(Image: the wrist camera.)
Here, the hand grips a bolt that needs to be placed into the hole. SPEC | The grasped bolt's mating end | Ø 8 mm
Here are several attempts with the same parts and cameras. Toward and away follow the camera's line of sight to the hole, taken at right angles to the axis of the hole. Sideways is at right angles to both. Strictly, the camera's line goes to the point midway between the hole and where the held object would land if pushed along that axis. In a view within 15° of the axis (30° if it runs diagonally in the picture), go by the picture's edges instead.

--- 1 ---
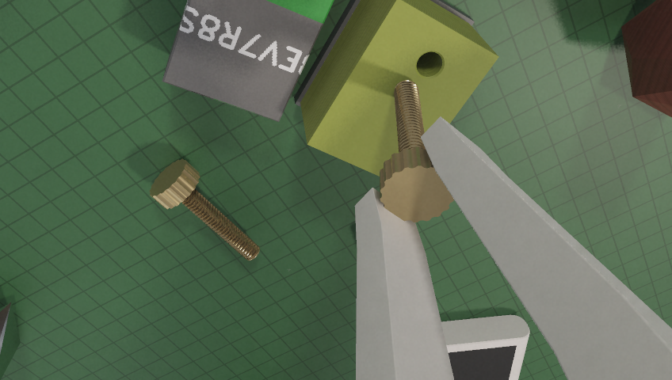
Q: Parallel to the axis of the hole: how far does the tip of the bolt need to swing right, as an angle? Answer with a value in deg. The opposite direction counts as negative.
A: -11
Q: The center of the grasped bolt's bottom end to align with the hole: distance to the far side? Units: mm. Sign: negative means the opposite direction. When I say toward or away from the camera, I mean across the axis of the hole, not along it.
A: -3
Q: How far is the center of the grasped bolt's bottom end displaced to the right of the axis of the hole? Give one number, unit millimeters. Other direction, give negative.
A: -10
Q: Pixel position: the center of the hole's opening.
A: [429, 65]
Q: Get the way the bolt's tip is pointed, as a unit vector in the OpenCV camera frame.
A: [0.03, -0.65, 0.76]

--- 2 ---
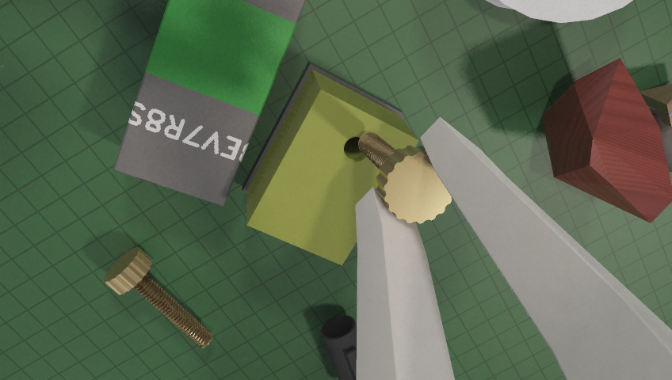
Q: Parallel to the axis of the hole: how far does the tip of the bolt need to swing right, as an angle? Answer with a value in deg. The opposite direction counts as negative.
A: 6
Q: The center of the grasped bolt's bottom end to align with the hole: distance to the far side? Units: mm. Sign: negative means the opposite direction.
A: 2
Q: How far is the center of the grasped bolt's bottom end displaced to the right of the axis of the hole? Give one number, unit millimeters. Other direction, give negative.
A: 5
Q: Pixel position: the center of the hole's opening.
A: [356, 149]
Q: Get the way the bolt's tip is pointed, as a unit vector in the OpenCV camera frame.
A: [-0.20, -0.30, 0.93]

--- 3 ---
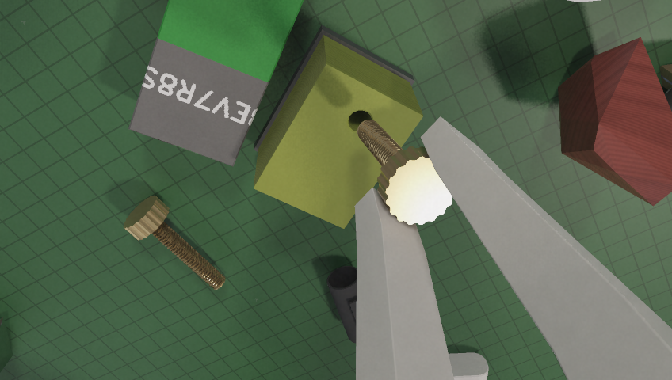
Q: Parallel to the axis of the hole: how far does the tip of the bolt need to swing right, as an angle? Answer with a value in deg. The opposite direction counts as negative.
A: 11
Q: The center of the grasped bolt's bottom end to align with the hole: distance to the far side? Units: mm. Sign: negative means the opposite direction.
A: 3
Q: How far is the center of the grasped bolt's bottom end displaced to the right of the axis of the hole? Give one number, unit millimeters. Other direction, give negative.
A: 2
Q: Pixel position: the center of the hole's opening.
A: [360, 121]
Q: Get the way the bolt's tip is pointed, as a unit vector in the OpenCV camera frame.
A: [-0.22, -0.39, 0.89]

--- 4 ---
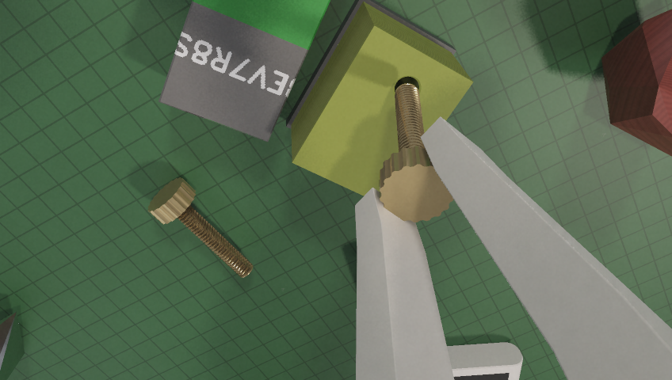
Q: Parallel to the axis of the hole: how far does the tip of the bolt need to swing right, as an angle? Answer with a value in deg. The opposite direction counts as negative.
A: -9
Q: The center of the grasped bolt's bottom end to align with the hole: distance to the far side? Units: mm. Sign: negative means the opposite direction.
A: 2
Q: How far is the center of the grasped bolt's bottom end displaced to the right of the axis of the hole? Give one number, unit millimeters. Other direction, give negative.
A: -1
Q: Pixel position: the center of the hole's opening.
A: [407, 89]
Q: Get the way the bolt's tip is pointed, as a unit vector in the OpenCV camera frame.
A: [0.04, -0.63, 0.78]

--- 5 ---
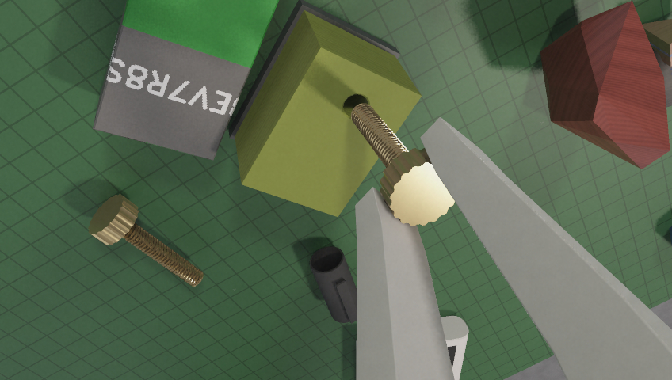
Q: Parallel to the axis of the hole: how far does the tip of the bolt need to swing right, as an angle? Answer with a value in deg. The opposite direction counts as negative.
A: 6
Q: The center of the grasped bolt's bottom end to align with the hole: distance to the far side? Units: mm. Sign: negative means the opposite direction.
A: -2
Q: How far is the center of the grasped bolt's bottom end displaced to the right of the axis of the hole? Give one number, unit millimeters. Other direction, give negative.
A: 1
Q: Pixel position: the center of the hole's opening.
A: [356, 106]
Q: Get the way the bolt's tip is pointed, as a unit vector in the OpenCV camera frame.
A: [-0.28, -0.51, 0.82]

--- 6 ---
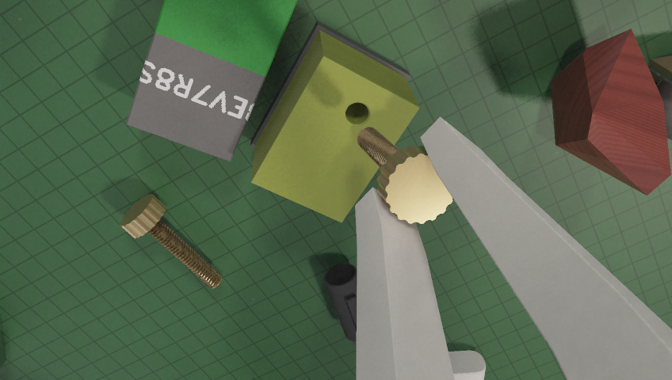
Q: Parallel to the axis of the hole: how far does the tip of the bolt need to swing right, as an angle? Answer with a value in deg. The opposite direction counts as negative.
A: 11
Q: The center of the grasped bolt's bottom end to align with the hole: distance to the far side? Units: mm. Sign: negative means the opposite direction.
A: -2
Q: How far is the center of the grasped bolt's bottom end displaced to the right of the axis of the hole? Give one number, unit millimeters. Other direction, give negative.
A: 1
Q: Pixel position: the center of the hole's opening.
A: [357, 114]
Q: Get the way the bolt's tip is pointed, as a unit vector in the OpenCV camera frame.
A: [-0.22, -0.33, 0.92]

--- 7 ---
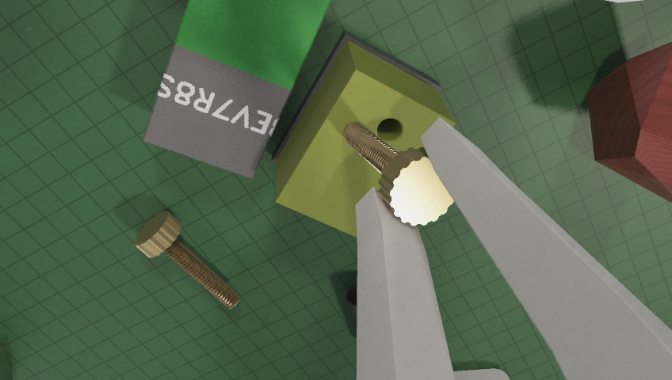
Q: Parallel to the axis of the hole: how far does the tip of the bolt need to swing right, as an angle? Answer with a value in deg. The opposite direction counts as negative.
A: 16
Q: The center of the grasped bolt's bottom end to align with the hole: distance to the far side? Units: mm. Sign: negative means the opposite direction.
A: 4
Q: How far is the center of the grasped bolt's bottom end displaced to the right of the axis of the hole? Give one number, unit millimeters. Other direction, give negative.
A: -11
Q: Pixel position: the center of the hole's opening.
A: [389, 130]
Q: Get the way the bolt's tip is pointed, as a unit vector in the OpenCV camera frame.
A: [-0.32, -0.37, 0.87]

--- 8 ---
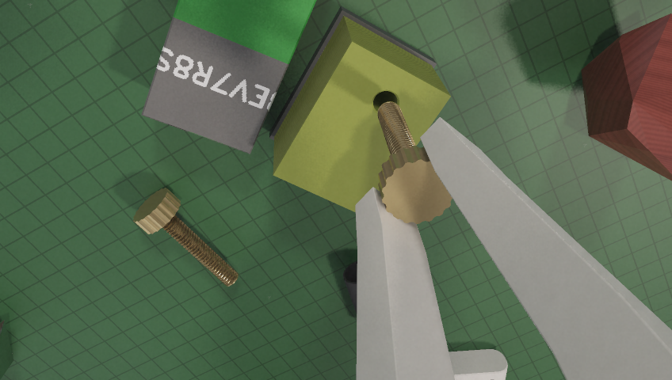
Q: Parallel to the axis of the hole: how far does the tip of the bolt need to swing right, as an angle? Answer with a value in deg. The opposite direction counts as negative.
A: 0
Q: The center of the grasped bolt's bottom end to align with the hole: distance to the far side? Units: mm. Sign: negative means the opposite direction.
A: 0
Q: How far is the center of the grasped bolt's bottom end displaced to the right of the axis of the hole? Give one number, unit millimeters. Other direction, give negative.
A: 0
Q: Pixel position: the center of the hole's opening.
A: [385, 103]
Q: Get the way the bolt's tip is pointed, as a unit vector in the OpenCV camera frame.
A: [-0.07, -0.51, 0.86]
